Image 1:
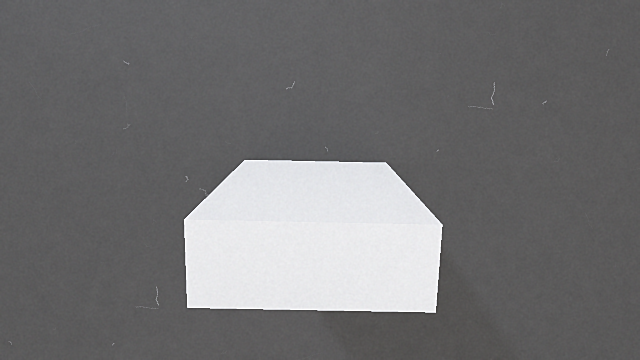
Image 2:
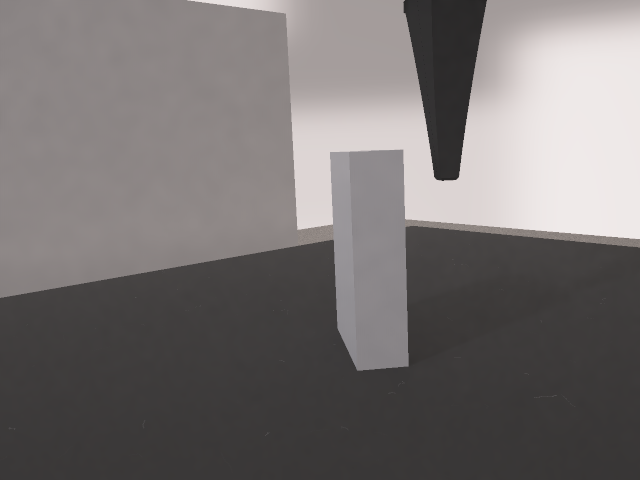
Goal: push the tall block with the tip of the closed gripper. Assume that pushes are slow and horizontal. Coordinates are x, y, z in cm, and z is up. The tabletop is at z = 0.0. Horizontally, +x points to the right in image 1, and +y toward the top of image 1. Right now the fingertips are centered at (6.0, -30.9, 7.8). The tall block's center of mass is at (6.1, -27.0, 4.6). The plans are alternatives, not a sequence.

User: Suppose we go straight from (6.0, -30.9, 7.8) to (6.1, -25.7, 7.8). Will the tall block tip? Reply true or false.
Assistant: true

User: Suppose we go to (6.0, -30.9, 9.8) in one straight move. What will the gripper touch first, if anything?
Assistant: Nothing

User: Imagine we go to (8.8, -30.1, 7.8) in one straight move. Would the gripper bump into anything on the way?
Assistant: No
